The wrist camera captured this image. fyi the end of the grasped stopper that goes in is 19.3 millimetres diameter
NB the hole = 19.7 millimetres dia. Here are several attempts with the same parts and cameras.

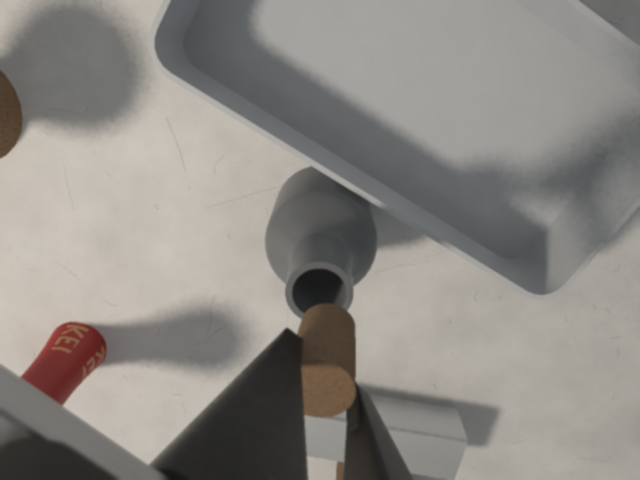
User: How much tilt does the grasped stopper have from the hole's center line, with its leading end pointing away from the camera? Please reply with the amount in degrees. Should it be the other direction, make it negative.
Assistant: -6
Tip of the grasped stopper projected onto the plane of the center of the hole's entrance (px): [328, 299]

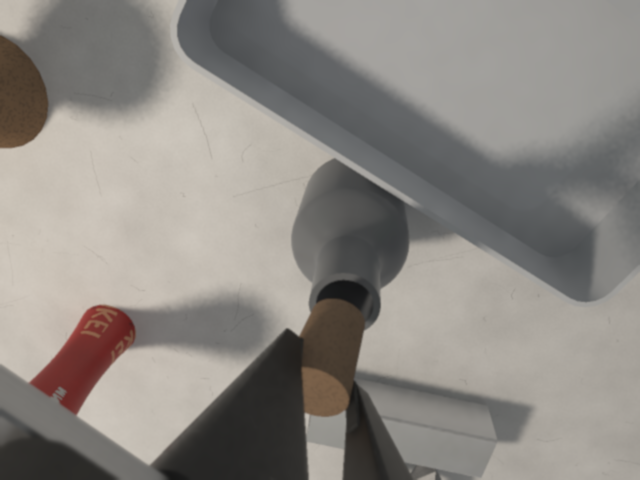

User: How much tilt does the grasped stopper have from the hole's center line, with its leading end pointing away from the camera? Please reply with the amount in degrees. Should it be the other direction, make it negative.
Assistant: -12
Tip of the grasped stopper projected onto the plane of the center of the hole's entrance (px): [339, 301]

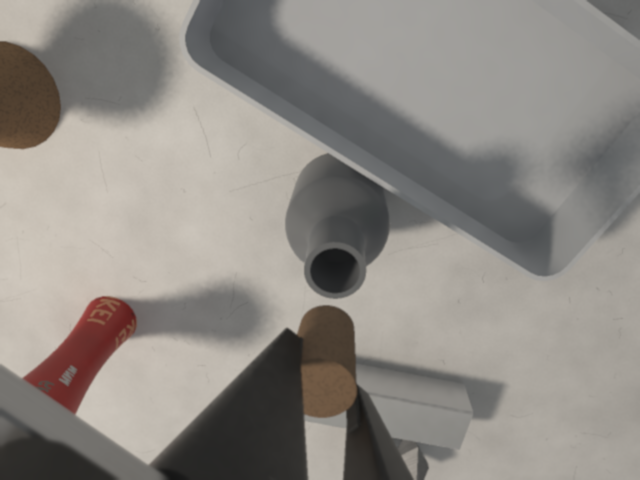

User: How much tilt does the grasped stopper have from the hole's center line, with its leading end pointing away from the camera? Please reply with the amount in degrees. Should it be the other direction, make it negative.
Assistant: -2
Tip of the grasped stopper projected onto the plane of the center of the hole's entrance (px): [330, 275]

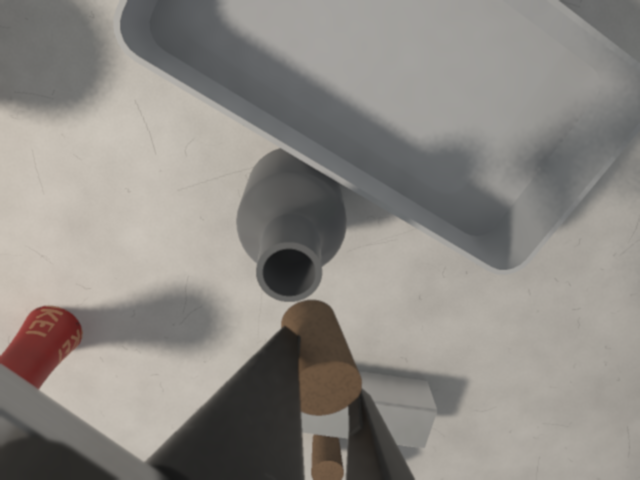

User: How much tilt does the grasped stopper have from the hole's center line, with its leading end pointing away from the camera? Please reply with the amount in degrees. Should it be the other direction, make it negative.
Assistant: -8
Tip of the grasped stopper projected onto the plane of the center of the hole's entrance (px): [307, 281]

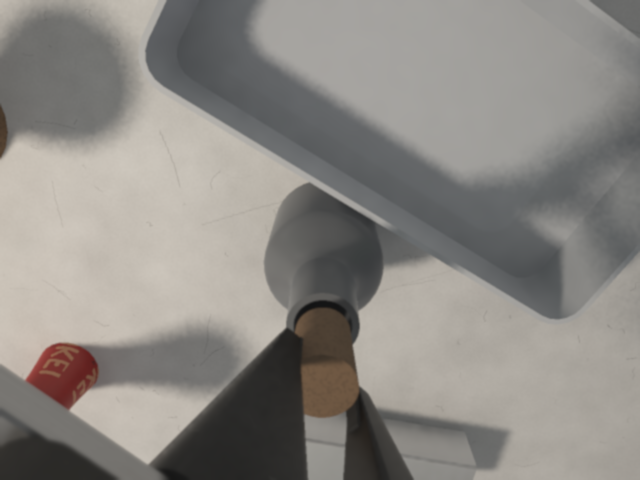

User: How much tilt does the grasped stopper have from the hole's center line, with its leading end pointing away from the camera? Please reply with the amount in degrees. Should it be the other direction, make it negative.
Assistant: 0
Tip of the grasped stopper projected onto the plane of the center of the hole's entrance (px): [322, 326]

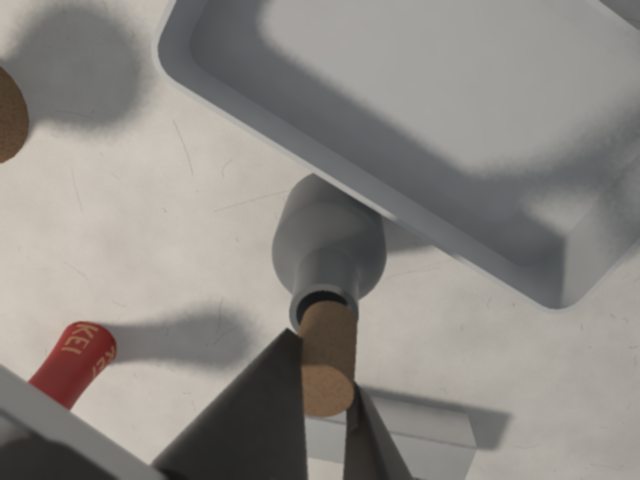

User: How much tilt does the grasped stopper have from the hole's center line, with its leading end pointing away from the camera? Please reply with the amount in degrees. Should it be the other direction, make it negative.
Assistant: -7
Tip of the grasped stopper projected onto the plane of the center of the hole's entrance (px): [331, 303]

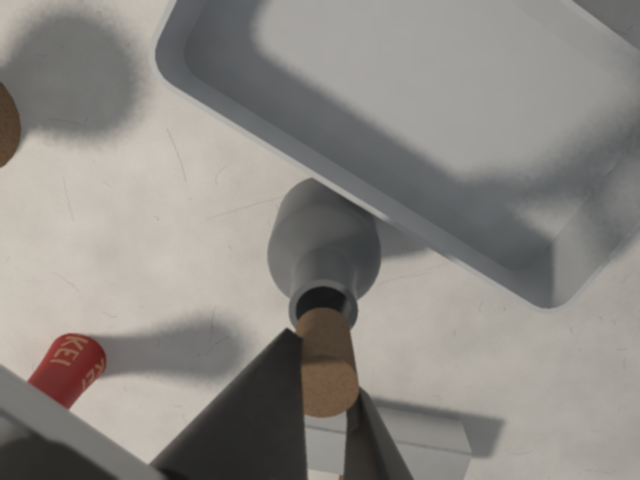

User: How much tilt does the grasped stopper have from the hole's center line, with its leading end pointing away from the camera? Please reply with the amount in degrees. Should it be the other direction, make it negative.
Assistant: 0
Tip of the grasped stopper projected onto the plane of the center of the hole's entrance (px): [323, 311]
